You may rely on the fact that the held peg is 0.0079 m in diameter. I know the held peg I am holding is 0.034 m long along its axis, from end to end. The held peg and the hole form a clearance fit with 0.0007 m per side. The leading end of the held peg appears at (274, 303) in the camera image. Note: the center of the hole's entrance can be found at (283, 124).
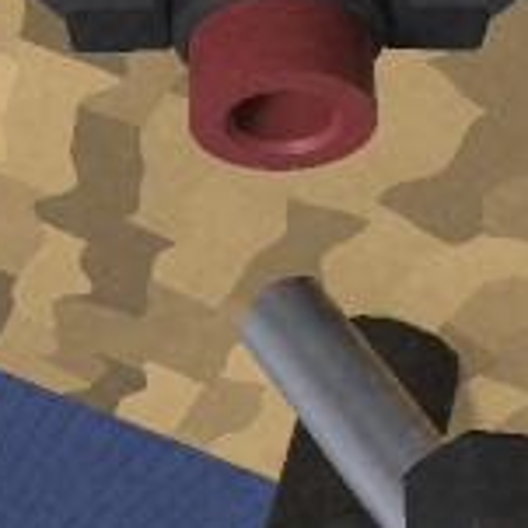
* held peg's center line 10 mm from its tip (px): (343, 393)
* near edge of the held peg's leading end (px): (270, 284)
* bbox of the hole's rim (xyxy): [232, 96, 334, 149]
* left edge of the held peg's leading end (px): (242, 321)
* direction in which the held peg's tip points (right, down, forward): [-0.52, -0.73, 0.44]
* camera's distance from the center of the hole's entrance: 11.6 cm
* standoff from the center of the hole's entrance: 19.3 mm
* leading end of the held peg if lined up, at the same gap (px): (290, 320)

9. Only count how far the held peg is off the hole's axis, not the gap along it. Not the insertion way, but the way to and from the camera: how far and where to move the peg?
3.5 mm farther from the camera

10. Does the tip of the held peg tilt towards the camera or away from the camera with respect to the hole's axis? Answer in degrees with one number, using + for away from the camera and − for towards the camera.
10

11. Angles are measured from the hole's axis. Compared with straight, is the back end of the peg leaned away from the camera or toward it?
Toward the camera

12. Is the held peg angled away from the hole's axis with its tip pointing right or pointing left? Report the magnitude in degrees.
31° left
